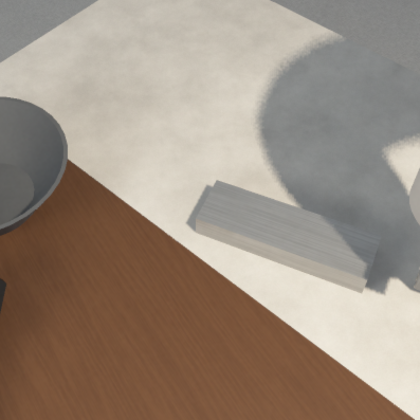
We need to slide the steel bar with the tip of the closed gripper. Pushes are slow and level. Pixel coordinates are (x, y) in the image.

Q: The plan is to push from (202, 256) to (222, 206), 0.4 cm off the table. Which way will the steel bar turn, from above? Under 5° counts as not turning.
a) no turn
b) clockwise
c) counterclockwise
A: b
